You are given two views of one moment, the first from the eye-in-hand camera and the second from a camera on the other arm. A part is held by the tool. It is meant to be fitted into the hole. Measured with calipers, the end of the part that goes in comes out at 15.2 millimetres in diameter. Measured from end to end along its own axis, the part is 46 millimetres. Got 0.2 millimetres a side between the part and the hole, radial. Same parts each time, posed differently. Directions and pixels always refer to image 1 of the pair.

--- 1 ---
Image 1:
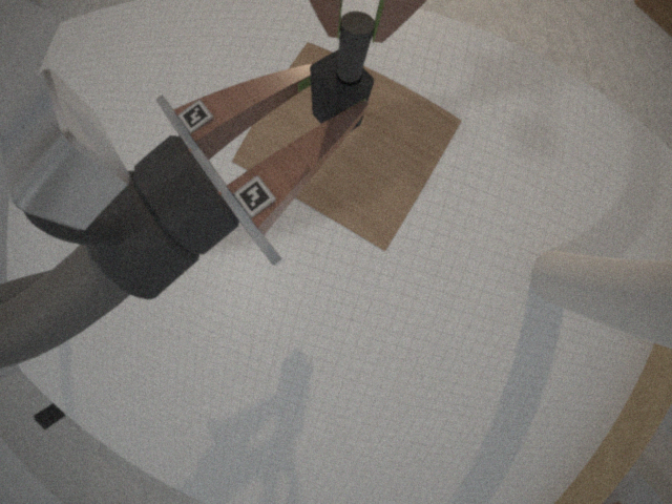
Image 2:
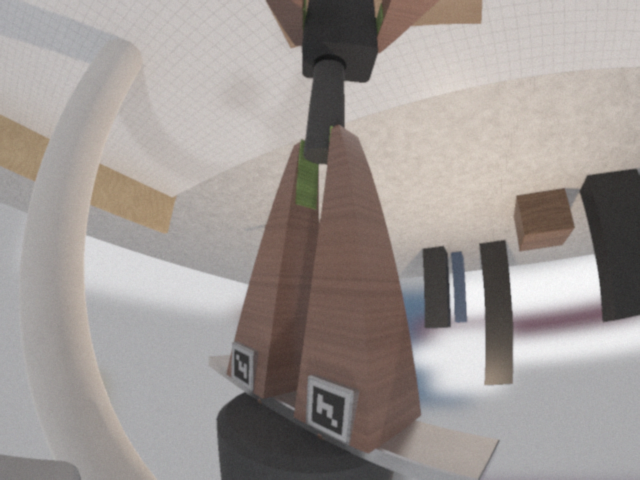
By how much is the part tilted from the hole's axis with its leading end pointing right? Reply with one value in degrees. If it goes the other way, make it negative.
0.0
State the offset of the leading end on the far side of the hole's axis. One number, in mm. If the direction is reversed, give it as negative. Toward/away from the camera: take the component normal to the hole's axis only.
0.0
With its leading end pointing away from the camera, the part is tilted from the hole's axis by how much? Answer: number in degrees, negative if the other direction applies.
0.0
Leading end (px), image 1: (349, 72)
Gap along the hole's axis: 2.7 mm

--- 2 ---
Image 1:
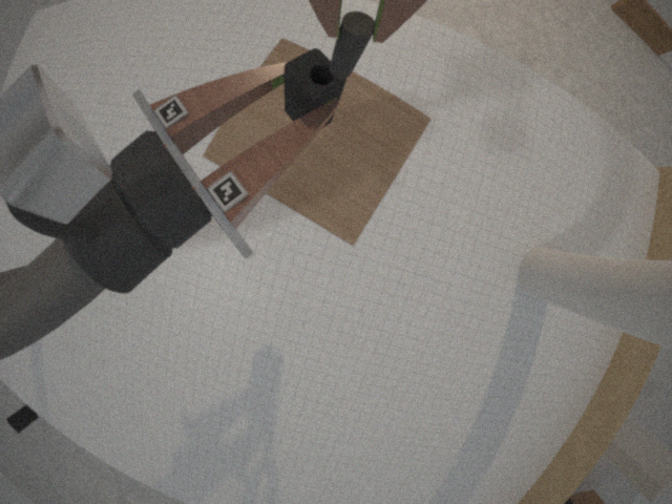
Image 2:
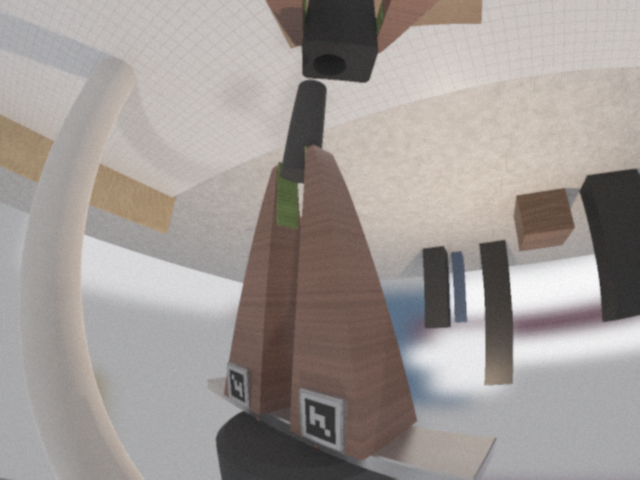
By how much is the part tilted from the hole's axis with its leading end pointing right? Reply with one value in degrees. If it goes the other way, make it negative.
-1.7
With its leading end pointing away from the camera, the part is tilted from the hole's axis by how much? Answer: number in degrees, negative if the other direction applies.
2.3
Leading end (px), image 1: (340, 69)
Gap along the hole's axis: 9.4 mm

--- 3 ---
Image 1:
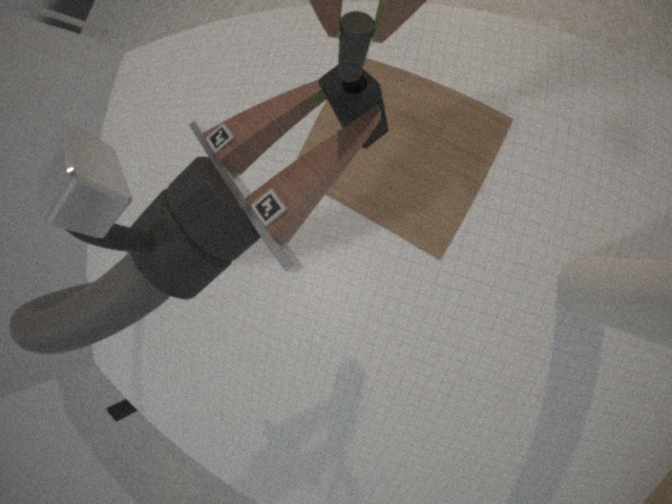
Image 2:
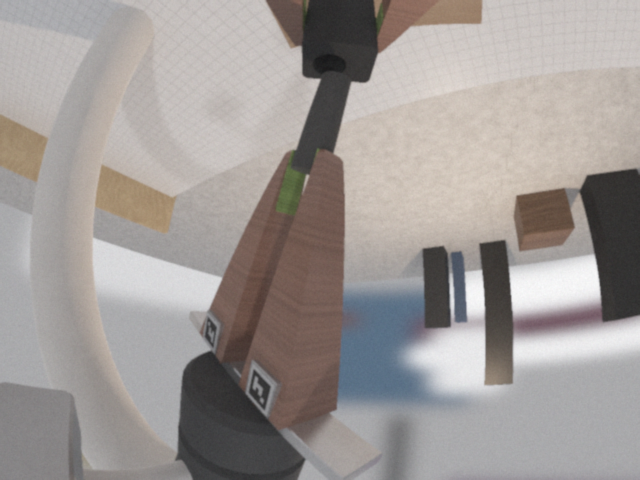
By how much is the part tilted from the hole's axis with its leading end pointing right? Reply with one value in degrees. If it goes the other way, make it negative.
-15.3
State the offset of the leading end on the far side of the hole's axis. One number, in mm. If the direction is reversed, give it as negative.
3.6
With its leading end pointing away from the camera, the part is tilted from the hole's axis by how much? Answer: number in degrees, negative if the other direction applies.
6.2
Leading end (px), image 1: (349, 72)
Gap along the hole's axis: 7.8 mm

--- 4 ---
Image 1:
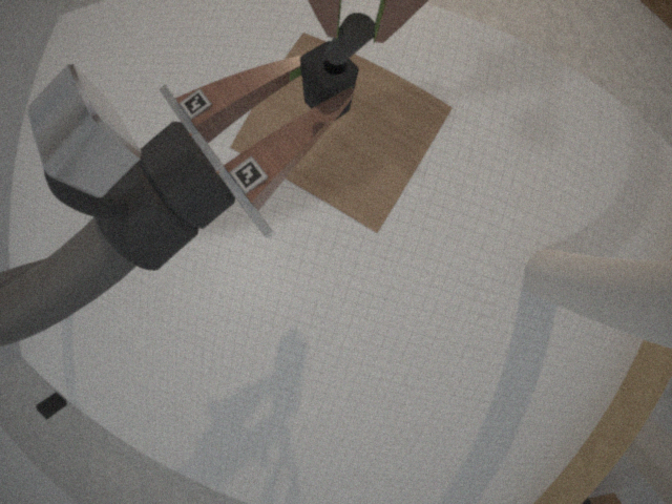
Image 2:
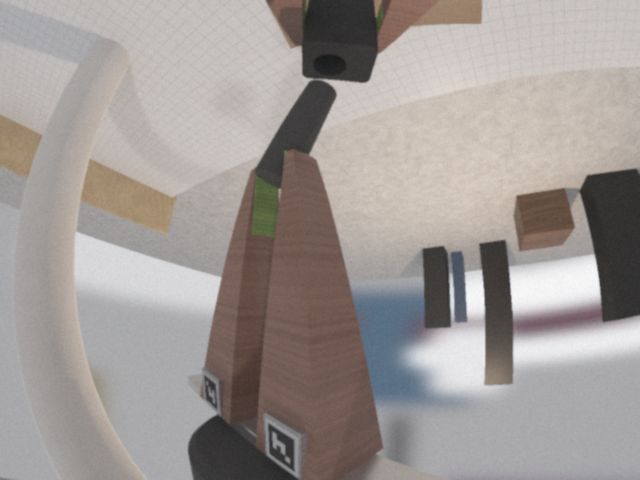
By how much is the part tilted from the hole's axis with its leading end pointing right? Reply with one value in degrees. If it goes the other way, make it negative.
-12.0
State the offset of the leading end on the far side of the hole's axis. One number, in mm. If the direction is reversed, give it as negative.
-3.5
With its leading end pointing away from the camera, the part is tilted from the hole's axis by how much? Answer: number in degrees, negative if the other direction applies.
16.0
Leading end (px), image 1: (336, 54)
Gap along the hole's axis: 17.6 mm

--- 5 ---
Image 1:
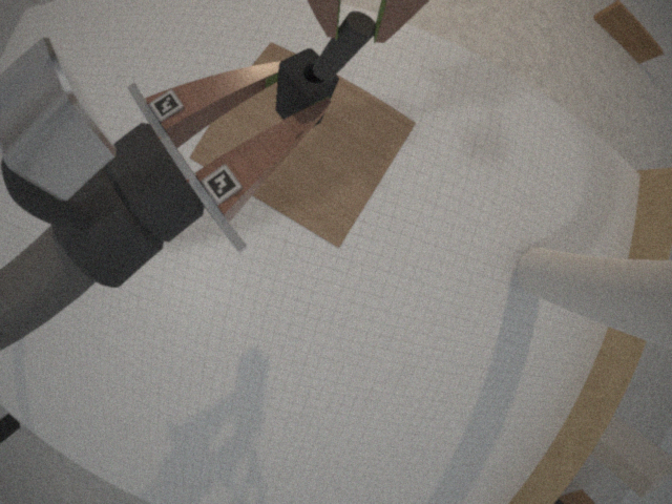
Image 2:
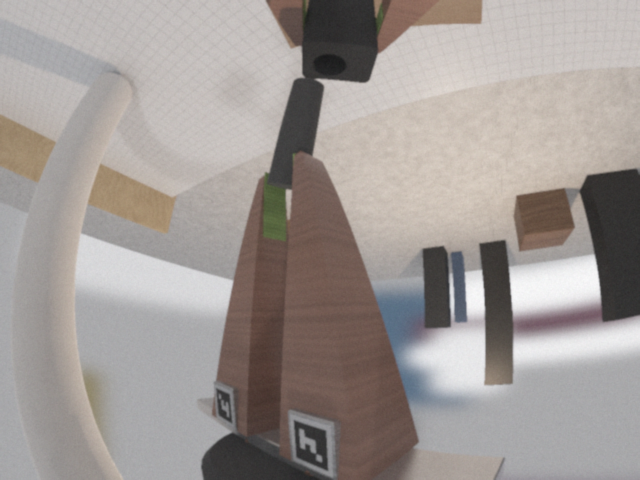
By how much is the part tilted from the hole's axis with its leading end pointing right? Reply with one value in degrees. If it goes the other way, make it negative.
-11.9
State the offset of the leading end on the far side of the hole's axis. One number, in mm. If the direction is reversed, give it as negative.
-7.7
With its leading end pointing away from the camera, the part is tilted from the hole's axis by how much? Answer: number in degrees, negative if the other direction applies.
-3.6
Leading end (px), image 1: (324, 71)
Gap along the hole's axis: 15.7 mm

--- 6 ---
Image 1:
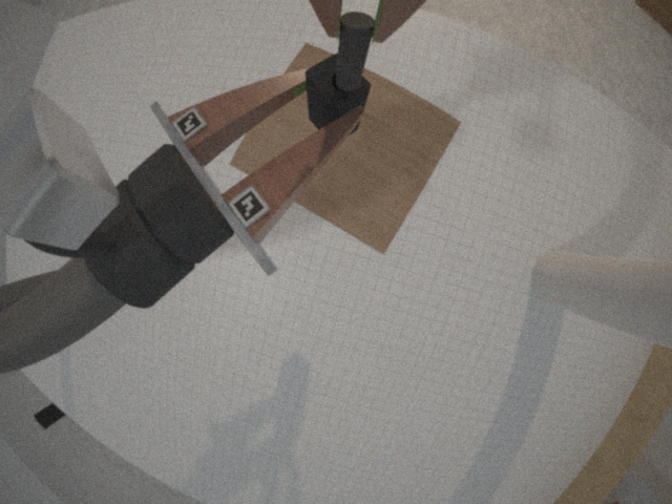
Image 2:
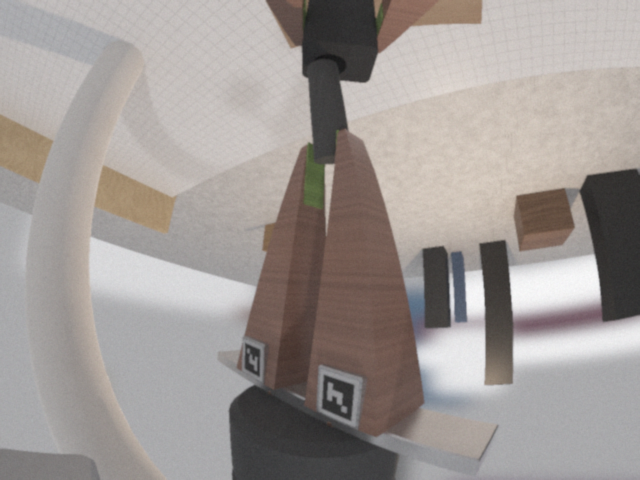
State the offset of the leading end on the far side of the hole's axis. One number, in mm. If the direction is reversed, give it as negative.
-2.7
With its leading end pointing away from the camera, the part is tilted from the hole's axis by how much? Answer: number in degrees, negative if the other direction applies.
-13.4
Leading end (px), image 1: (347, 83)
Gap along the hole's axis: 2.0 mm
